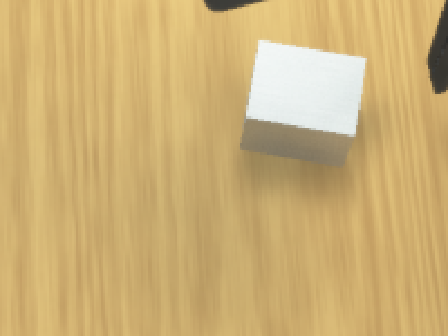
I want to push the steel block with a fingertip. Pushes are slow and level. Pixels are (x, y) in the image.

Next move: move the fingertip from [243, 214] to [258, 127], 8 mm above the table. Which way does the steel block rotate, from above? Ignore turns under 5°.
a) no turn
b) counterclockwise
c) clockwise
c
